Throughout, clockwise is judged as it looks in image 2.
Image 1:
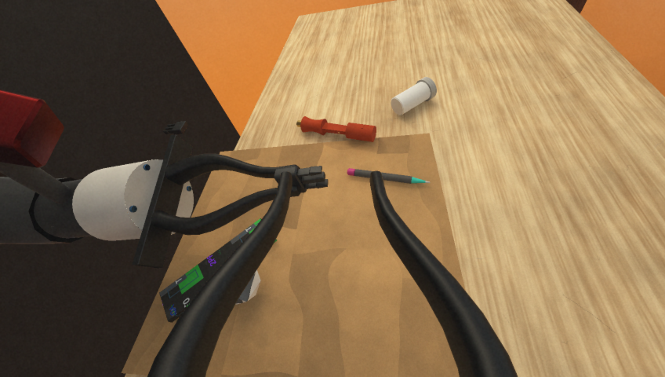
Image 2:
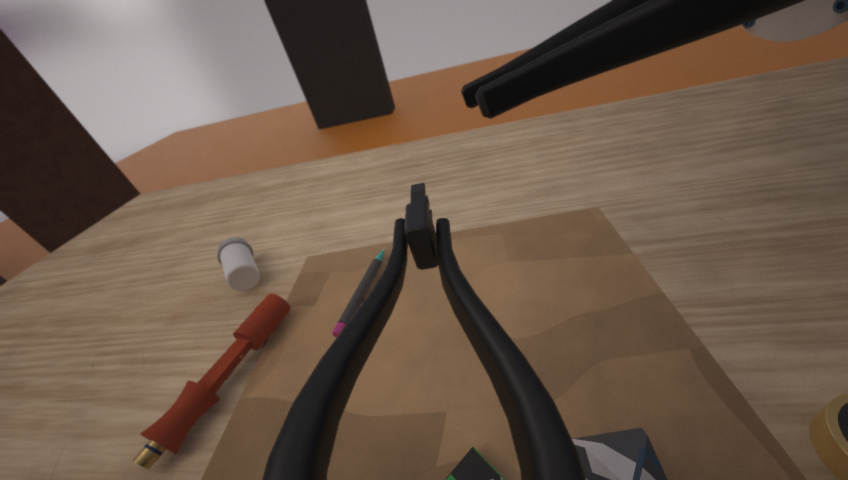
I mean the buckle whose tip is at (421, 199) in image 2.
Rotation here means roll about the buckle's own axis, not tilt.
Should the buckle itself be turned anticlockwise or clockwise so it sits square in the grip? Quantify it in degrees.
clockwise, 13°
